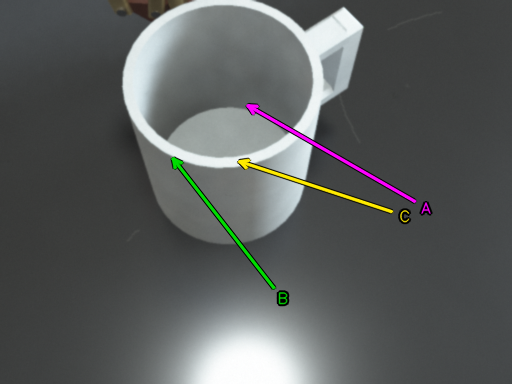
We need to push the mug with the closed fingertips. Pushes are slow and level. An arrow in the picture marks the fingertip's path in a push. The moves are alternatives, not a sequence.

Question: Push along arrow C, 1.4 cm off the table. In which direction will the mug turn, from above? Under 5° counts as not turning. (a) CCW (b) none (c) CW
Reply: c

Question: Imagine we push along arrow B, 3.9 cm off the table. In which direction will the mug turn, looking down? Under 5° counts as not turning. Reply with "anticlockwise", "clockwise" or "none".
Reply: clockwise

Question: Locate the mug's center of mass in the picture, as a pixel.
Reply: (238, 129)
